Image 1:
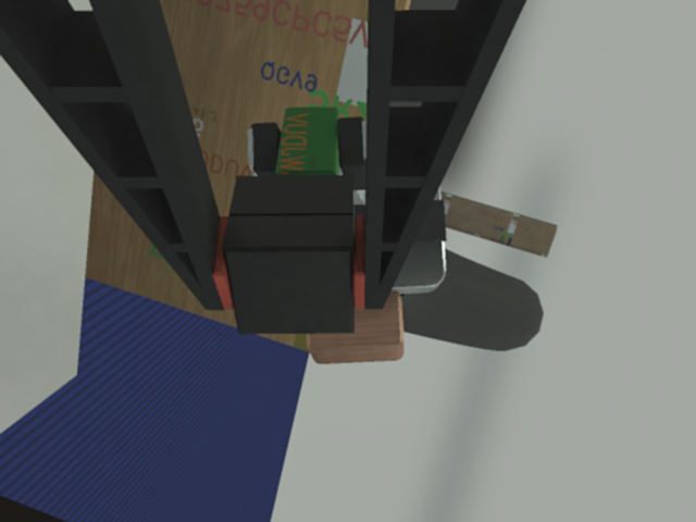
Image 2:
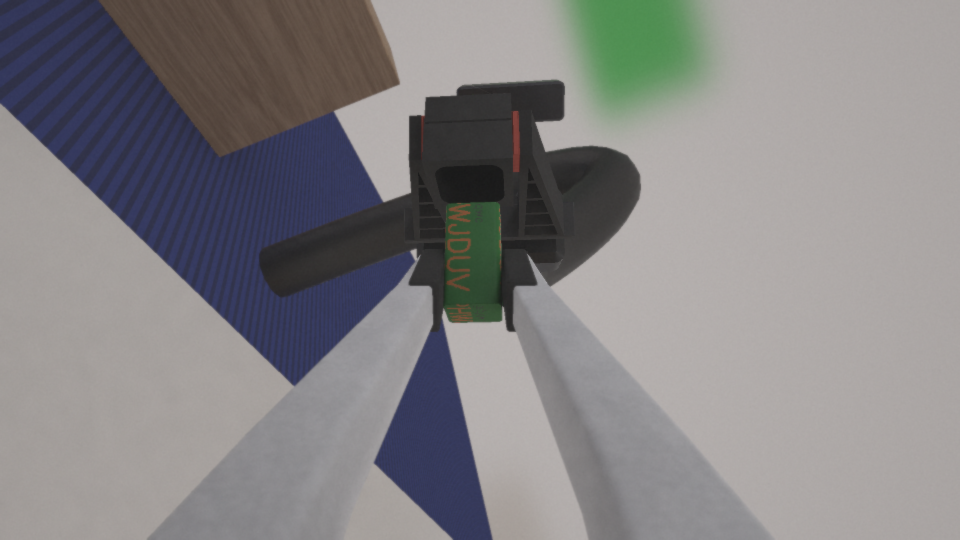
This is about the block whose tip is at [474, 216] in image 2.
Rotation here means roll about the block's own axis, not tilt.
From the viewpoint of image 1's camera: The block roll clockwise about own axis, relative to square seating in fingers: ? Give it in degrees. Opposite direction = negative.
4
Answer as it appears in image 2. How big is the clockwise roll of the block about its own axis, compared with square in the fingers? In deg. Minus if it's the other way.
-4
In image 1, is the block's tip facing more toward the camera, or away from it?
toward
